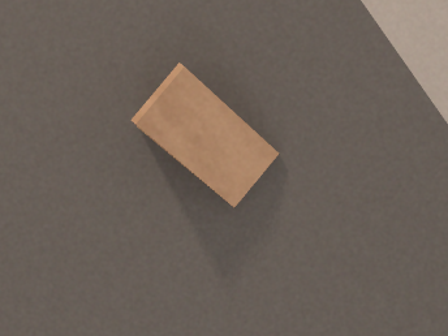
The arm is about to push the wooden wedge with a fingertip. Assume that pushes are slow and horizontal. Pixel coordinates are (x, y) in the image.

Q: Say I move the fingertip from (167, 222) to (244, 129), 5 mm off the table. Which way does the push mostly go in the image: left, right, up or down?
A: up

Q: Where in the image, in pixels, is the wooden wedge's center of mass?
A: (195, 128)

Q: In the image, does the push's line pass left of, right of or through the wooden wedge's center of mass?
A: Right of it

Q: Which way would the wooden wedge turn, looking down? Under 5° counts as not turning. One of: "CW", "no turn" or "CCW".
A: CCW
